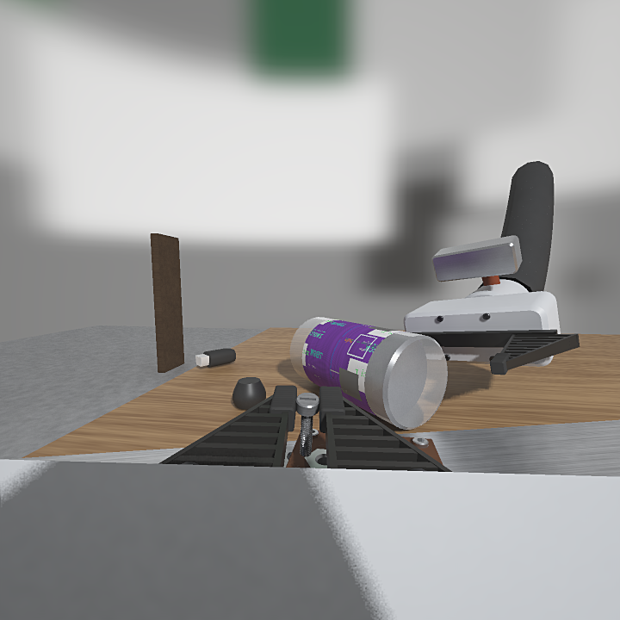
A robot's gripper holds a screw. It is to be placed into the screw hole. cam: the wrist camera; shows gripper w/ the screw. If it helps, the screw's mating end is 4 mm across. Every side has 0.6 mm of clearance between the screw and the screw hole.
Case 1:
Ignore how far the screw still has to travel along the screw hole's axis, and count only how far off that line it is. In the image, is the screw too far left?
Yes
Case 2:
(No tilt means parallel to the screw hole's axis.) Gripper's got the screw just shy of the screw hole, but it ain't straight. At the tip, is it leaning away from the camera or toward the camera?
Away
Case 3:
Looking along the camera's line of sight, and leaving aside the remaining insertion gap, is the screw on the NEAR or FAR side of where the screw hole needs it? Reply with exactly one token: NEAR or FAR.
FAR
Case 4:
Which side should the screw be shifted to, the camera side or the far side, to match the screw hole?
The camera side, 1.4 mm.
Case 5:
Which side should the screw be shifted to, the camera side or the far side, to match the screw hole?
The camera side, 1.4 mm.
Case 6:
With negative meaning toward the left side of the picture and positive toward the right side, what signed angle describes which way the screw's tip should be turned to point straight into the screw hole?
+3°
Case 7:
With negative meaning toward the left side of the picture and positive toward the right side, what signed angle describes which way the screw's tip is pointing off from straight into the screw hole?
-3°
